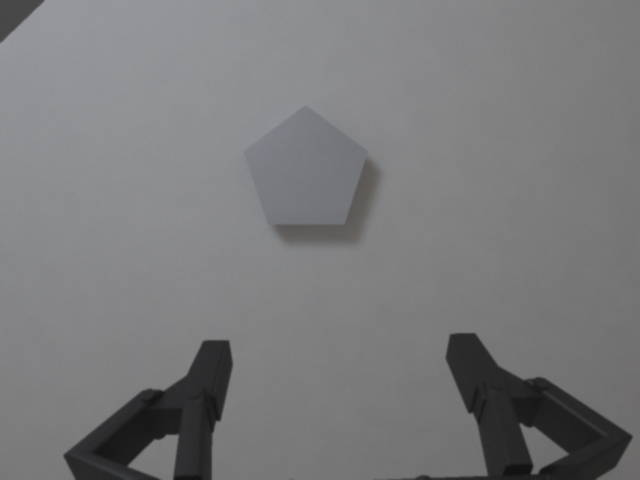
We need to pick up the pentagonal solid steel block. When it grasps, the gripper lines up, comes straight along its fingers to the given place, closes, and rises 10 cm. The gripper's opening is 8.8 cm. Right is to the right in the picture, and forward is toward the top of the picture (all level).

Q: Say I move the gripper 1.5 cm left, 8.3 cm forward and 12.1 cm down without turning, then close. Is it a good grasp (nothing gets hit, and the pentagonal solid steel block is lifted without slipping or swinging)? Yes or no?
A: Yes

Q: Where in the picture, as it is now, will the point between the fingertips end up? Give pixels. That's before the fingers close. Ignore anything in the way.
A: (306, 174)

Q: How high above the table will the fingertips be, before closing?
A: 0.6 cm

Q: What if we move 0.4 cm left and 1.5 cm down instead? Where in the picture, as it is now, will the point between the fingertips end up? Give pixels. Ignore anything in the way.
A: (329, 337)

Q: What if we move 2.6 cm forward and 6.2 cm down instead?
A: (332, 265)
